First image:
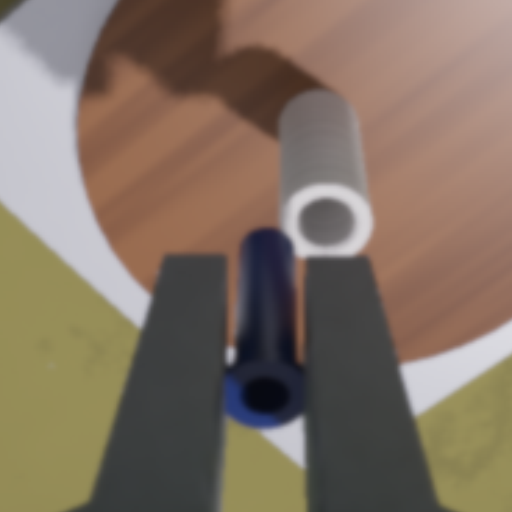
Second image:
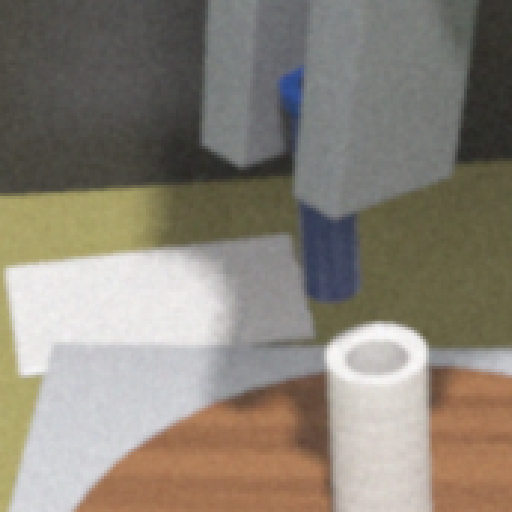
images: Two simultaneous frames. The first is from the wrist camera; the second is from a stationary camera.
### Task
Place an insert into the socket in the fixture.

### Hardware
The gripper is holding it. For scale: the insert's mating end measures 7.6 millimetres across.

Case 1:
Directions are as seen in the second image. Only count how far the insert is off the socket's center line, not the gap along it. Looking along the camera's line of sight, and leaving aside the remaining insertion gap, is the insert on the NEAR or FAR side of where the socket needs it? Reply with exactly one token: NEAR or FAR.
FAR
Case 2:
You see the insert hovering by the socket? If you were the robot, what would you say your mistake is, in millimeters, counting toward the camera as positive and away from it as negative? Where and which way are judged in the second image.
-5.9 mm
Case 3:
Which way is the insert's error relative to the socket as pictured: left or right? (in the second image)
Left
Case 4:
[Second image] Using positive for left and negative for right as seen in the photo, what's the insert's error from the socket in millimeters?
+5.3 mm
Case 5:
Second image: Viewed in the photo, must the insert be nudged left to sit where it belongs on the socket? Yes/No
No
